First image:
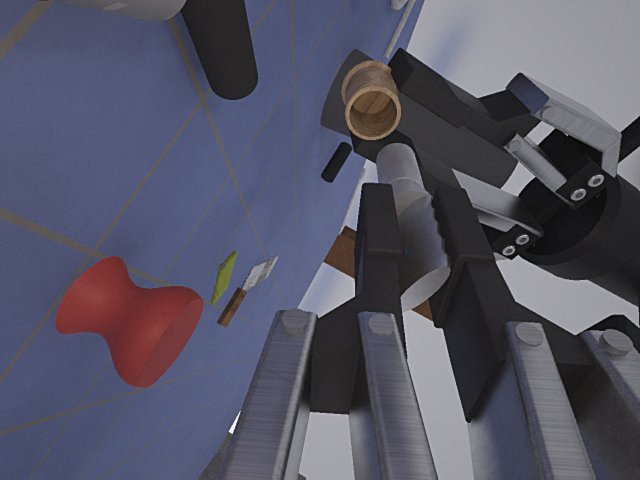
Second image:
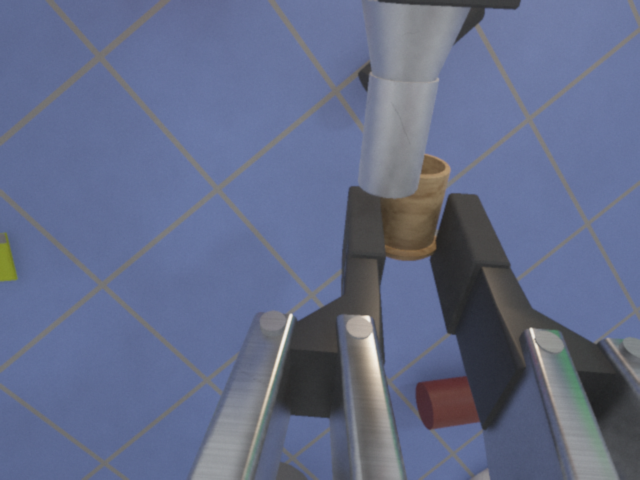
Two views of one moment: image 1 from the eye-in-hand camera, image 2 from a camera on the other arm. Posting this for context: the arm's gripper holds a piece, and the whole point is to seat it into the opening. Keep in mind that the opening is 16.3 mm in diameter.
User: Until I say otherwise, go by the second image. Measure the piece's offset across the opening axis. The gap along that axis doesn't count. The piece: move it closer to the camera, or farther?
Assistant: Farther
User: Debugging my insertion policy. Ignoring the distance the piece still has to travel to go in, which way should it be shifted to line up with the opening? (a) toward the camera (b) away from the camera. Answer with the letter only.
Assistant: b
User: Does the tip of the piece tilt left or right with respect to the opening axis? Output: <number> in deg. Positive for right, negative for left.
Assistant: 0.0
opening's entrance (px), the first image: [373, 114]
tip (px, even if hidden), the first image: [395, 160]
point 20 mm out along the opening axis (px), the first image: [376, 140]
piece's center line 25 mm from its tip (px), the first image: [402, 197]
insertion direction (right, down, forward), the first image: [0.05, -0.63, 0.78]
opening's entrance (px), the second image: [415, 163]
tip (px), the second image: [387, 185]
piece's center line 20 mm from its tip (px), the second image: [400, 99]
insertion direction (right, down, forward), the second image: [-0.05, 0.84, 0.53]
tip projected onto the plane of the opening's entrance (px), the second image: [387, 186]
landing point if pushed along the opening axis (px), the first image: [395, 159]
